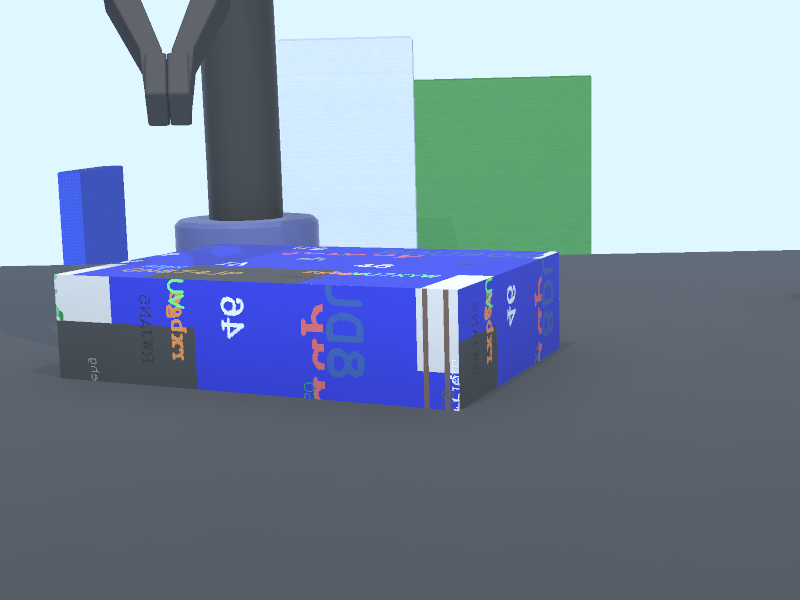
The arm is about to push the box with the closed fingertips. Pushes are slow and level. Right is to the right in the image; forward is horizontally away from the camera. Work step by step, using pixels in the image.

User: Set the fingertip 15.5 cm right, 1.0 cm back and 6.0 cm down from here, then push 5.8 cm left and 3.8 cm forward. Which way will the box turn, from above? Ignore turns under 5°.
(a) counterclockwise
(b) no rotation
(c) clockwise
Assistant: Center of mass: (317, 313)
Path: (681, 296) to (481, 284)
Looking along the push, its line passes 4.2 cm right of the center of mass.
Pushing on the right turns it counterclockwise.
Answer: a
